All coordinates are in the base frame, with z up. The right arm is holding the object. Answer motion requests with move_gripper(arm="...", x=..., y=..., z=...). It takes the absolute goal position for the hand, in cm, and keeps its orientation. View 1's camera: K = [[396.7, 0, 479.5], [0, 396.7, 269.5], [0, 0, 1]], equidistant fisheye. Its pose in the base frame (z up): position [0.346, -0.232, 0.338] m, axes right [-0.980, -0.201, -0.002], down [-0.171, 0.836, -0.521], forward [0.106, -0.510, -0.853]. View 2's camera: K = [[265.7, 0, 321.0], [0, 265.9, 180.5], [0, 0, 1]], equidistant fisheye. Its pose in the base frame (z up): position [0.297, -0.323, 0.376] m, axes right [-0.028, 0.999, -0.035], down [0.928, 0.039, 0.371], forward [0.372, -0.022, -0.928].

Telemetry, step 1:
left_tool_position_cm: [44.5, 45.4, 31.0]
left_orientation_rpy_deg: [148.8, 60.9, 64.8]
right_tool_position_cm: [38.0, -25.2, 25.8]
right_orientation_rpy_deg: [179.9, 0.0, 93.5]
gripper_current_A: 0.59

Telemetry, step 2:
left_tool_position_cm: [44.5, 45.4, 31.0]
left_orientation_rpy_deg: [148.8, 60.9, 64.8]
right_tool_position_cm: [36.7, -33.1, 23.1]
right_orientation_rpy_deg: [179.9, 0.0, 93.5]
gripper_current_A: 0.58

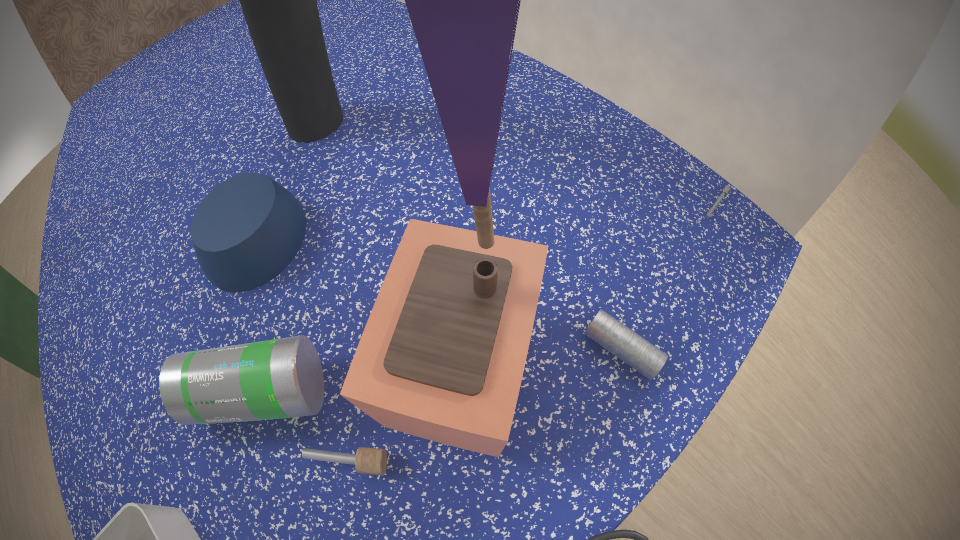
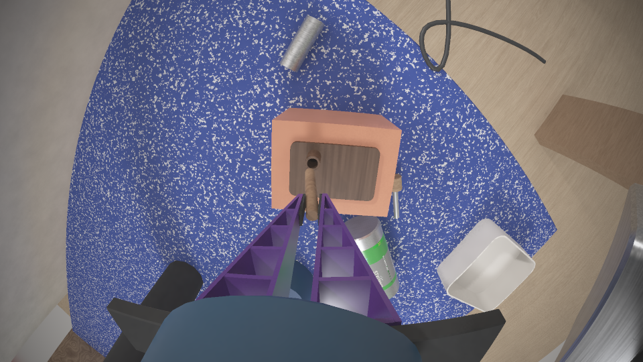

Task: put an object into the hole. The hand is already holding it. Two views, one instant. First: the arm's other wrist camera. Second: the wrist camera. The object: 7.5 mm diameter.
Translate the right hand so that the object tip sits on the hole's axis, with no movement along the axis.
move_gripper(arm="right", x=36.7, y=-33.0, z=23.1)
